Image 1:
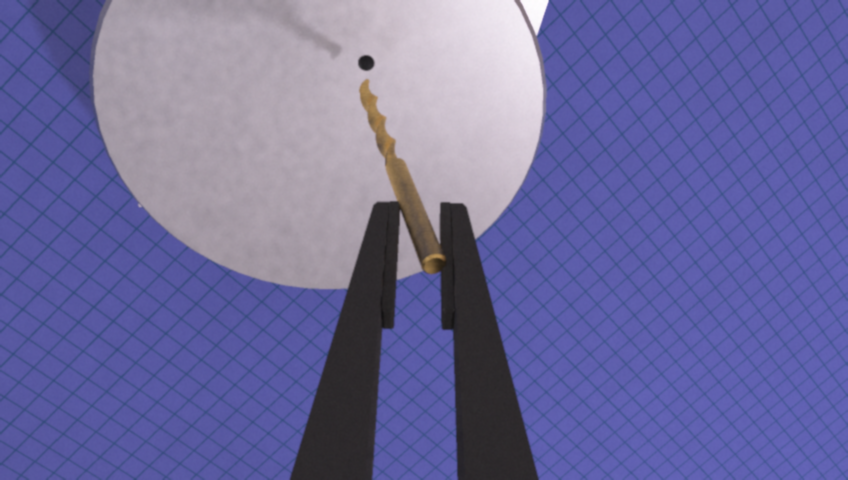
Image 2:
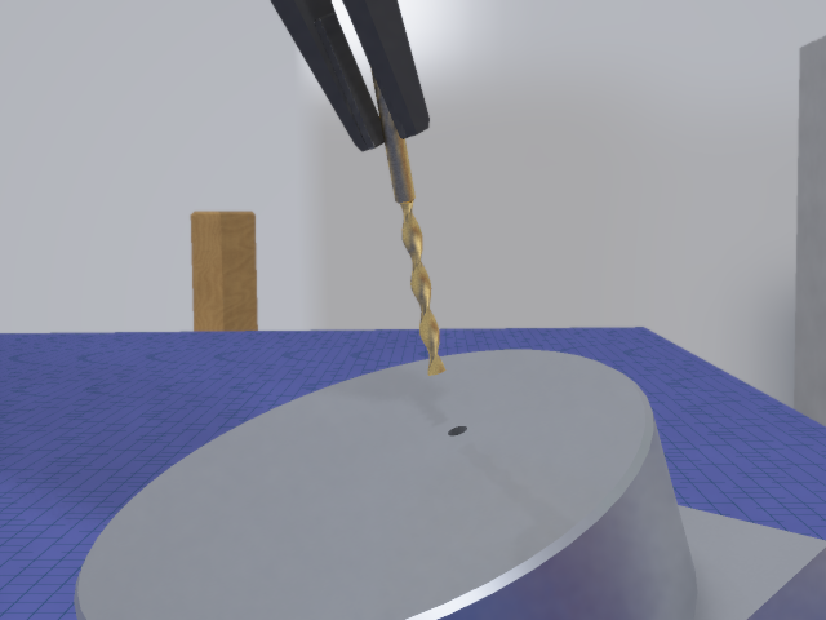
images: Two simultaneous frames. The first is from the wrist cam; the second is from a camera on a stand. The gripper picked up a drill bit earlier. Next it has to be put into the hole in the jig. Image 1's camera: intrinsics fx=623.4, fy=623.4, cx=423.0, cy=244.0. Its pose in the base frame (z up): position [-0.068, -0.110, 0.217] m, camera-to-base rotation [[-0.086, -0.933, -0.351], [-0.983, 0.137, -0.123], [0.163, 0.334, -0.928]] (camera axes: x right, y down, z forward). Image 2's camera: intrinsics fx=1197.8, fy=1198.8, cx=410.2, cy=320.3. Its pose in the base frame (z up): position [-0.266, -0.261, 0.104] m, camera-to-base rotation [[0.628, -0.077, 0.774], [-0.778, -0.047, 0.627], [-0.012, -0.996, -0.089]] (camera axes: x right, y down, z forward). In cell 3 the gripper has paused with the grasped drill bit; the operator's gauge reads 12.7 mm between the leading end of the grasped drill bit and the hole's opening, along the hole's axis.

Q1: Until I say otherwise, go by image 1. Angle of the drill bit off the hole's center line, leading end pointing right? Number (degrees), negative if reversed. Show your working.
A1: Leading end at x=364, y=86
50 mm back along its center line: x=413, y=213
If it were straight, that would be at x=371, y=225
The difference has a component of 42.9 px right
At about 6.14 px/mm, that's 42.9 / 6.14 = 7.0 mm
Its rear end leans asin(7.0 / 50) = 8° that way, so its leading end points left
Answer: -8
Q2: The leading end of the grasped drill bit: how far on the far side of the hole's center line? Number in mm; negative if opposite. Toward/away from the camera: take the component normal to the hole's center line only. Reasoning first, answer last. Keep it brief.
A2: Image 1: leading end at x=364, y=86, hole at x=366, y=63
Image 2: leading end at x=436, y=372, hole at x=457, y=430
Let g be the gap along the axis, d the offset away from image 1's camera, and s the offset to the right in image 1
s ≈ -0.8 mm
In image 1 it looks 4.9 mm out along the axis: 0.41 g + 0.91 d + 0.01 s = 4.9
In image 2 it looks 12.0 mm out along the axis: 0.92 g - 0.28 d - 0.27 s = 12.0
Solving: g = 12.7 mm, d = -0.3 mm
Answer: -0.3
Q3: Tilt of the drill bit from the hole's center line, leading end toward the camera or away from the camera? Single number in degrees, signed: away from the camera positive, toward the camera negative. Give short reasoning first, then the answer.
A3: If it were straight, the drill bit would be seen about 26° from end-on
It's seen about 25° from end-on
Its rear end leans 26 - 25 = 1° toward the camera, so its leading end points away from the camera
Answer: 1
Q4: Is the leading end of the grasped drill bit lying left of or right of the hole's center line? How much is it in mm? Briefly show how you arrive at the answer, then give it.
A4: Leading end at x=364, y=86, hole at x=366, y=63
Gap along the axis ≈ 12.7 mm
Pushed straight in, it lands at x=362, y=61
Its miss has a component of 3.2 px left
Scale that way ≈ 4.19 px/mm
Offset = 3.2 / 4.19 = 0.8 mm
Answer: left, 0.8 mm
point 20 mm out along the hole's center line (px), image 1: x=368, y=102
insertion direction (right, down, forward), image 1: [-0.10, -0.65, 0.76]
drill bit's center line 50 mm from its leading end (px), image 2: x=391, y=121
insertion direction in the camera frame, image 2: [0.30, 0.91, 0.30]
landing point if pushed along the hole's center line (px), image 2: x=455, y=430
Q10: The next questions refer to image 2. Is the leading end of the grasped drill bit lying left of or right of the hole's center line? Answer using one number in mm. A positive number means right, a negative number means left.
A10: -0.3
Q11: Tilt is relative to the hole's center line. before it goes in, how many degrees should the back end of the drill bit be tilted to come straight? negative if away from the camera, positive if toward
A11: -4°
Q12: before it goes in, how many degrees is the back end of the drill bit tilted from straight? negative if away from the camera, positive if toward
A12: +4°
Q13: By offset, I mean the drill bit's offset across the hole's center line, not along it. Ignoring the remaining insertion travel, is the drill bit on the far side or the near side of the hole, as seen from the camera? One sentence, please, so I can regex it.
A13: It is on the far side.
